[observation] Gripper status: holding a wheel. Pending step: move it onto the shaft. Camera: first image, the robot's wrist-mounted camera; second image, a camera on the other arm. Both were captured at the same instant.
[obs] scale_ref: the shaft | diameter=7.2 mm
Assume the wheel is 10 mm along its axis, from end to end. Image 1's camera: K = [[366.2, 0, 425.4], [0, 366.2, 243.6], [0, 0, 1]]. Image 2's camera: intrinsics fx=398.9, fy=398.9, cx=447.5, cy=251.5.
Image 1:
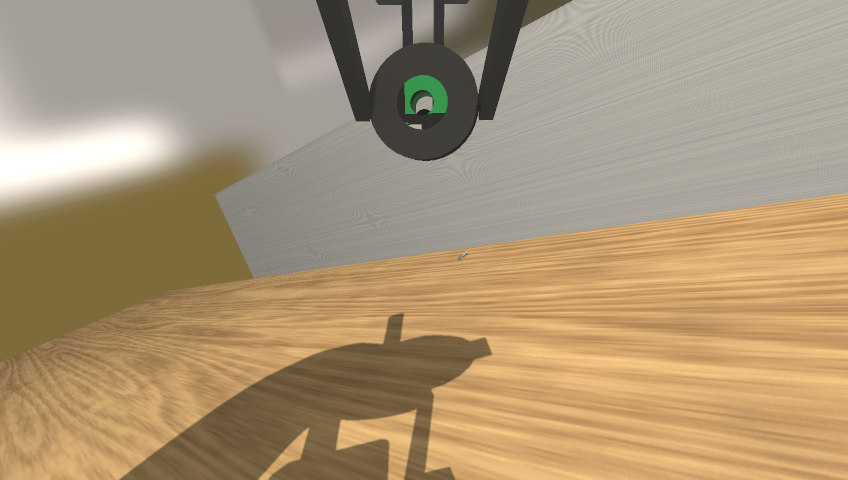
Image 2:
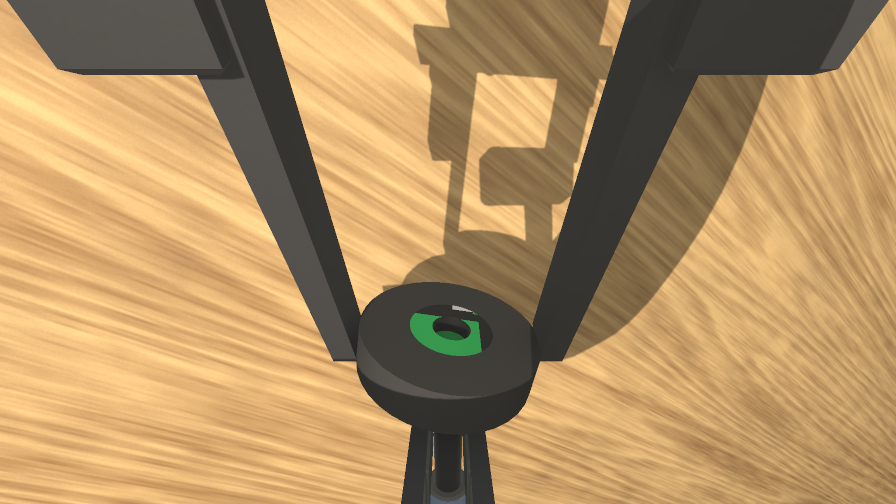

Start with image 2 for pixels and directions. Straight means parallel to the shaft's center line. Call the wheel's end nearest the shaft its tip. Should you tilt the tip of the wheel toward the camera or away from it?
toward
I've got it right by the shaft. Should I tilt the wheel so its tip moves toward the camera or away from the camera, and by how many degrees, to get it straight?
Tip toward the camera, 5°
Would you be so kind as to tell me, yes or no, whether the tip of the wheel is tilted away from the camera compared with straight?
Yes
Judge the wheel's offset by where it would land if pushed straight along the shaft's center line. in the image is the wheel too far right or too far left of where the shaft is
too far left
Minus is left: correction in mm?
0.9 mm
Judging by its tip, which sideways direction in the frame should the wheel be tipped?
Right
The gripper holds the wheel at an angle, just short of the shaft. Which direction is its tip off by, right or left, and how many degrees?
Left, 9 degrees
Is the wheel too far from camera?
No
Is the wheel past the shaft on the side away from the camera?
No
